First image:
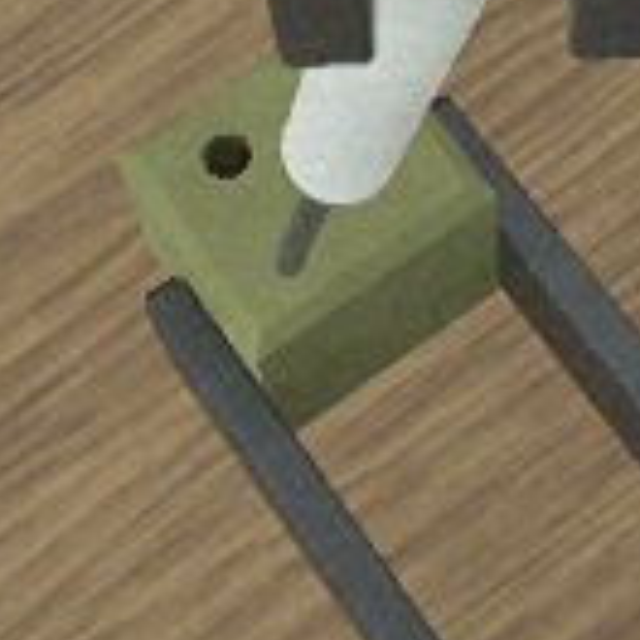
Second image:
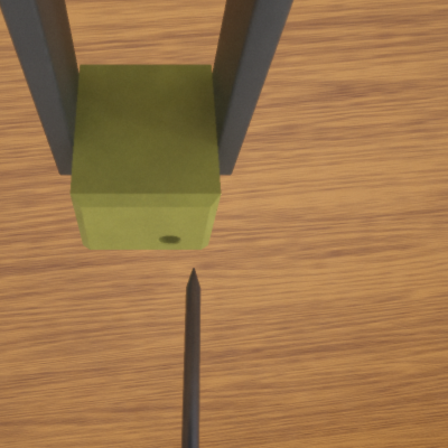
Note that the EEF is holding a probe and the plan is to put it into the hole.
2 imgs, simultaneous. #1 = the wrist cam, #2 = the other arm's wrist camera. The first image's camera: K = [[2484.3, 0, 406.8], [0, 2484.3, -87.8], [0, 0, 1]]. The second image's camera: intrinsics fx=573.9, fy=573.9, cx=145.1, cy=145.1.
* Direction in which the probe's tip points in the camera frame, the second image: [0.07, -0.74, 0.67]
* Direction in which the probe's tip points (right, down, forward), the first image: [-0.13, 0.33, 0.93]
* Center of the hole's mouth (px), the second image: [169, 240]
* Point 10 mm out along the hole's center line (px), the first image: [215, 113]
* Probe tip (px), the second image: [193, 268]
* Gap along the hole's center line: 10.8 mm
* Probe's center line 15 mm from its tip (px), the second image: [191, 362]

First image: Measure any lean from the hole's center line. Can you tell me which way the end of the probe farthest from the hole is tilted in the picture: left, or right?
Right
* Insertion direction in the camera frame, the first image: [0.03, 0.43, 0.90]
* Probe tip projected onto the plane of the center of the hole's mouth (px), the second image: [190, 206]
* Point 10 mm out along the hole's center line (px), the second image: [170, 292]

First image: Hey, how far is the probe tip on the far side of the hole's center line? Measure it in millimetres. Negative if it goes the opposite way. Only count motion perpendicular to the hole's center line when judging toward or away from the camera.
-15.3
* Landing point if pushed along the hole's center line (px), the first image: [294, 310]
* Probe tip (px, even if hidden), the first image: [284, 271]
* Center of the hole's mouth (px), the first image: [227, 154]
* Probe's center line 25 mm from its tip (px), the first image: [314, 203]

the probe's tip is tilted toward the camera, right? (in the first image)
no

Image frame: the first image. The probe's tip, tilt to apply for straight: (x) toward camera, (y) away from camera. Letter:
x

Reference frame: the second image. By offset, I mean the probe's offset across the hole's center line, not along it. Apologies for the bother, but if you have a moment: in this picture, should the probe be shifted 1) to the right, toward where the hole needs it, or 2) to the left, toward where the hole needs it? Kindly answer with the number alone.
2

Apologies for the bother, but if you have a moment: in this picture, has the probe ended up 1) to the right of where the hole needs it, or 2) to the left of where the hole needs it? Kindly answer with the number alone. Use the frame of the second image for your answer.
1

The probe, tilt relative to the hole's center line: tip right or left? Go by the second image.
Right

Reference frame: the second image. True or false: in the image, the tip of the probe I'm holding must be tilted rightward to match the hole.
False
